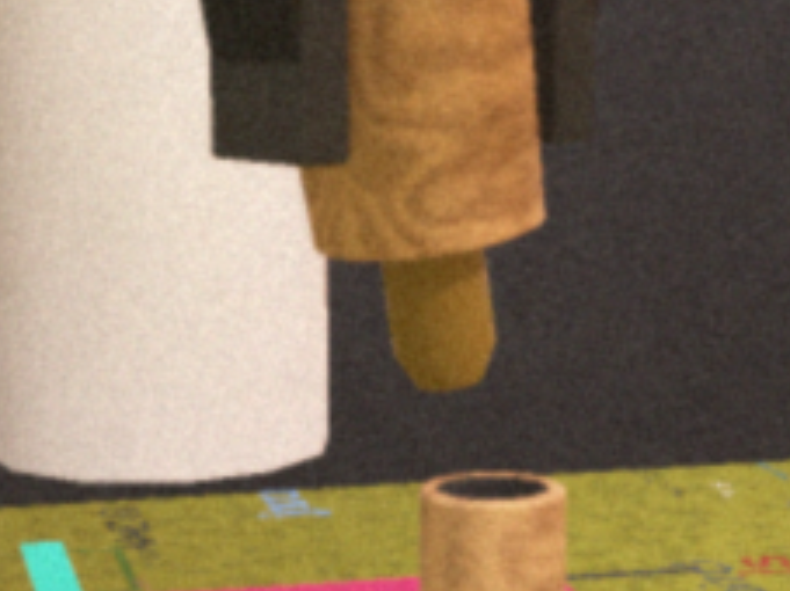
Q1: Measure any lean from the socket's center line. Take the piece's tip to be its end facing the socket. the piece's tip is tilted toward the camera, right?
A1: no

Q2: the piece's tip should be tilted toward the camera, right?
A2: yes

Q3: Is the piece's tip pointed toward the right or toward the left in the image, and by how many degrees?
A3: Toward the right, 7°

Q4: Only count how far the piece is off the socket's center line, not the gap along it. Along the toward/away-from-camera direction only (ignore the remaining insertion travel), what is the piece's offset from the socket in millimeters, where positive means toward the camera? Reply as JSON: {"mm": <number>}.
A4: {"mm": -5}

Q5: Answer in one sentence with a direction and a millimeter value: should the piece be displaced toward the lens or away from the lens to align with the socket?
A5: It should be displaced 5 mm toward the lens.

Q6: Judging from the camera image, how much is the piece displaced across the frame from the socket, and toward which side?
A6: 5 mm toward the left
